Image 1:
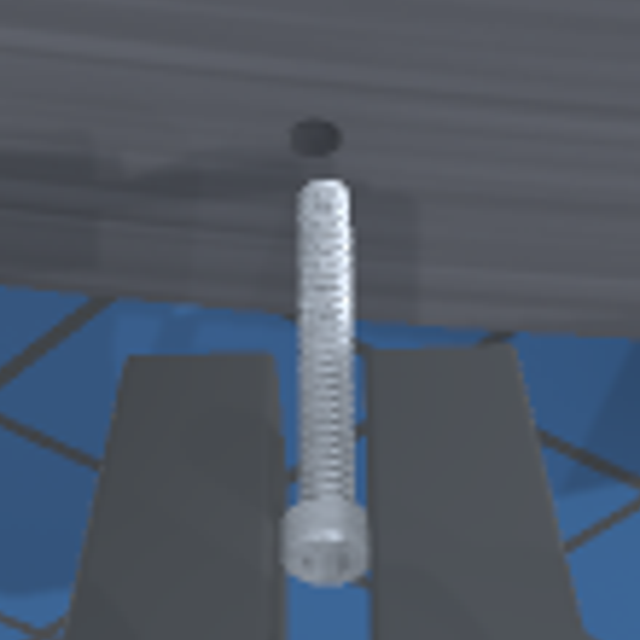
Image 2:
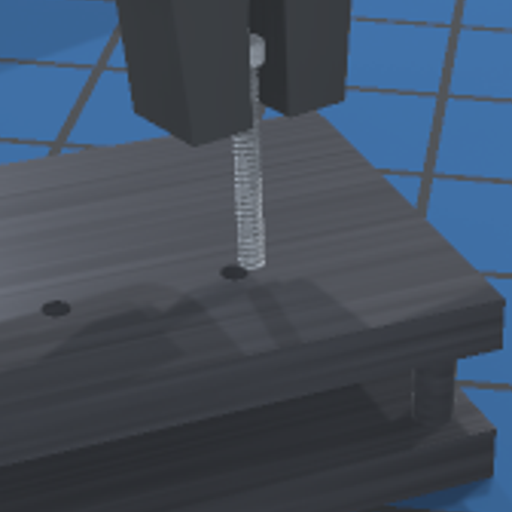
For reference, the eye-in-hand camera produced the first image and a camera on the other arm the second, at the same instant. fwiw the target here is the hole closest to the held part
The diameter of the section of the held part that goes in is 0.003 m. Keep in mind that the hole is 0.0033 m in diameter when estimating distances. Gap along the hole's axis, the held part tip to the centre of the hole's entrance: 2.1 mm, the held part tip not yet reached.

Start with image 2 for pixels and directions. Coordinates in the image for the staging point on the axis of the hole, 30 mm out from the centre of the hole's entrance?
[238, 28]
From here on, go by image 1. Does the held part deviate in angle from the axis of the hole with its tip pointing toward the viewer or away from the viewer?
Away
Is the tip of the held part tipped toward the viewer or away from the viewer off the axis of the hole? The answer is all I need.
Away
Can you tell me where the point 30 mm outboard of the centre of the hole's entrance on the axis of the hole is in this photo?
[325, 572]
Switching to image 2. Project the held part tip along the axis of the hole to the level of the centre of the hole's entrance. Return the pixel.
[251, 281]
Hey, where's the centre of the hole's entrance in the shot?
[234, 272]
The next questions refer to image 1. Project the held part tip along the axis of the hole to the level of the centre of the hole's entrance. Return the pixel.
[324, 168]
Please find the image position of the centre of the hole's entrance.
[313, 138]
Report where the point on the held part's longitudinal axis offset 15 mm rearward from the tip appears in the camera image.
[325, 387]
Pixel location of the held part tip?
[324, 195]
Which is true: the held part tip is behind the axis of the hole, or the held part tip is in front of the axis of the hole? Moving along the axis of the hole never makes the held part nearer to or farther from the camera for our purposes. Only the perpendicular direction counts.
Behind
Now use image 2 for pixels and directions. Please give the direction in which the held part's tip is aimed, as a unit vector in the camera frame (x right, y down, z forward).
[0.01, 0.94, 0.34]
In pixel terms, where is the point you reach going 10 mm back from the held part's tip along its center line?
[248, 182]
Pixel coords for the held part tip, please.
[251, 264]
